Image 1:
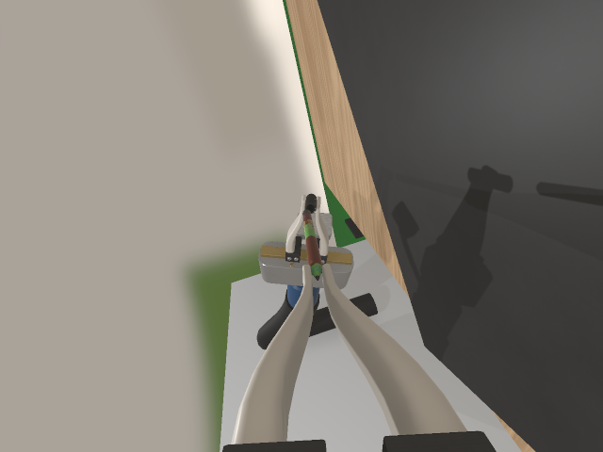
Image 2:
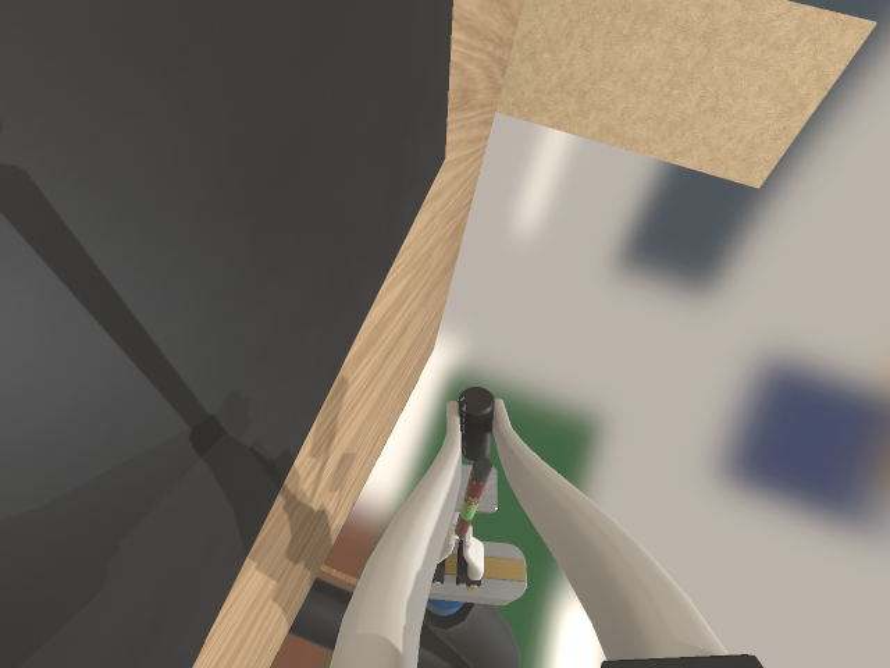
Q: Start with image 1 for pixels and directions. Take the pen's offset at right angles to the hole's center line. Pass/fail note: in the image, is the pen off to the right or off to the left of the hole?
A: Off to the left
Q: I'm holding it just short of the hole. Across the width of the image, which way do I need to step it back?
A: To the right.
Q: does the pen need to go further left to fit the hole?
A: no
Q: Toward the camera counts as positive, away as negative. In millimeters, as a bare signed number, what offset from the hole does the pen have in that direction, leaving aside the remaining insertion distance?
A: 0.9
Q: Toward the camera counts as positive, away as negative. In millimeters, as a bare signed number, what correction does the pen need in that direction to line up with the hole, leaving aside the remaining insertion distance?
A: -0.9
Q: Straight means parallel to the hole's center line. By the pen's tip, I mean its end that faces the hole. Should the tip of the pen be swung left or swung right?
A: It should be swung right.
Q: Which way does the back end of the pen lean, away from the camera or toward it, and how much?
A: Toward the camera, 8 degrees.
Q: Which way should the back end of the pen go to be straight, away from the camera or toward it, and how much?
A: Away from the camera, 8 degrees.
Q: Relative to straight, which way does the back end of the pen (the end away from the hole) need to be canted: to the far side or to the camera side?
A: Far side
